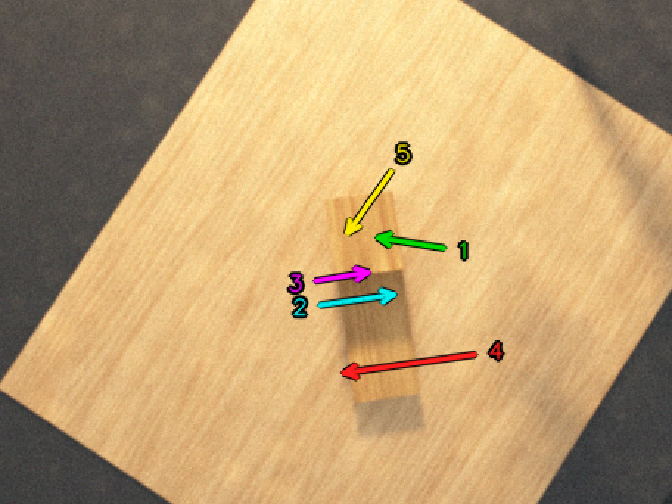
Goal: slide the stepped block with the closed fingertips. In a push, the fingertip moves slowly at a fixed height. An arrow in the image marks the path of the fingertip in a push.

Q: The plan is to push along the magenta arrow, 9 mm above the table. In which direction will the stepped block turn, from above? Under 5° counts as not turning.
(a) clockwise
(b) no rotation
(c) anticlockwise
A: b
